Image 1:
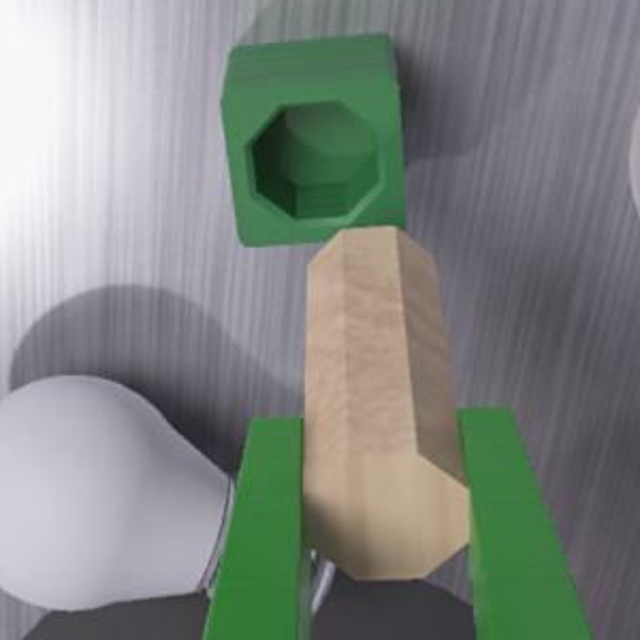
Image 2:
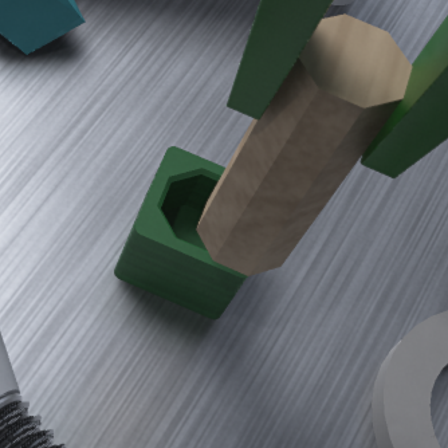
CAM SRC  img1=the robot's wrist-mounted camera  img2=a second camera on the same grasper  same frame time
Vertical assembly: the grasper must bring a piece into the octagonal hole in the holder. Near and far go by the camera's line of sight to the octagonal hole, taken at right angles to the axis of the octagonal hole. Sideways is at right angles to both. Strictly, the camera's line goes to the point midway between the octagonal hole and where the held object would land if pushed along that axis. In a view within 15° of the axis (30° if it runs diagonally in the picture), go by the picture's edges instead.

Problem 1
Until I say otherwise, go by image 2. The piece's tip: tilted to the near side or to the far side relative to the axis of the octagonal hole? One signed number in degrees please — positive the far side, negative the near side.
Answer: 0.0
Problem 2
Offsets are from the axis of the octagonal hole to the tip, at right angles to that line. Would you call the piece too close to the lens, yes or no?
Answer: Yes
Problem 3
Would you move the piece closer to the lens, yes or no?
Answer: No
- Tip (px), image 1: (371, 282)
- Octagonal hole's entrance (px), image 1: (315, 166)
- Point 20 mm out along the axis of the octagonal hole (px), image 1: (314, 248)
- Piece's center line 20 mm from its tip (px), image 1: (378, 382)
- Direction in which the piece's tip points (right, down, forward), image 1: [0.06, -0.52, 0.85]
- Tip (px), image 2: (243, 233)
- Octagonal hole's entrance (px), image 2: (207, 209)
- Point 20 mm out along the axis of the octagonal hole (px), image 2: (247, 138)
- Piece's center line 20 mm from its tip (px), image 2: (291, 158)
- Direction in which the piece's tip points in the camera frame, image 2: [-0.16, 0.50, 0.85]
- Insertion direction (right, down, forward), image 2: [-0.16, 0.50, 0.85]
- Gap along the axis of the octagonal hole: 11 mm
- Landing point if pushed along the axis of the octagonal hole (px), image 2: (221, 268)
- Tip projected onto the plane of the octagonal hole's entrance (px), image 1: (368, 237)
